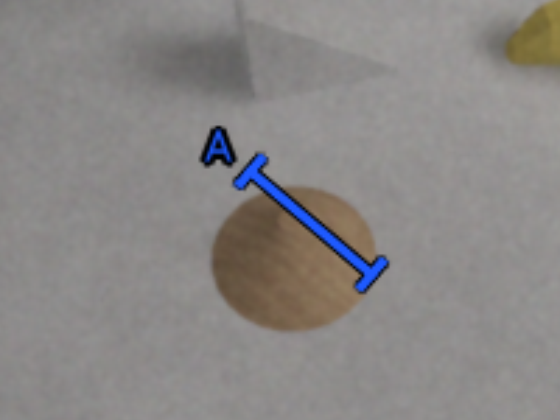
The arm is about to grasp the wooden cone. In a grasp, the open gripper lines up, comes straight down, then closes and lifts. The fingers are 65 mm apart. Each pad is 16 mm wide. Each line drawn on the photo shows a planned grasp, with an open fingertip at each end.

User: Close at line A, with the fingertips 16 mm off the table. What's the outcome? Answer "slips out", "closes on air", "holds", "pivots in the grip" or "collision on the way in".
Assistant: slips out
